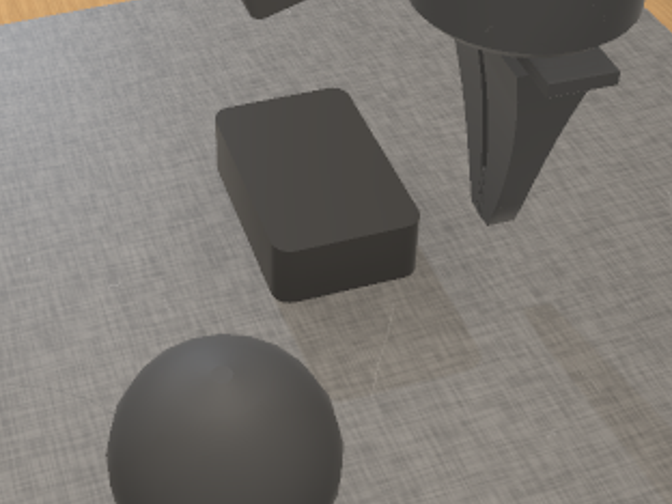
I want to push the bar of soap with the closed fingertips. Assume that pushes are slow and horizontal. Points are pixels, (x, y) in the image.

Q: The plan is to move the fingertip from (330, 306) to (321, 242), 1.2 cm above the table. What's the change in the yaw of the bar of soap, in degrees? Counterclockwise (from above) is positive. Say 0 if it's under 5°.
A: 0
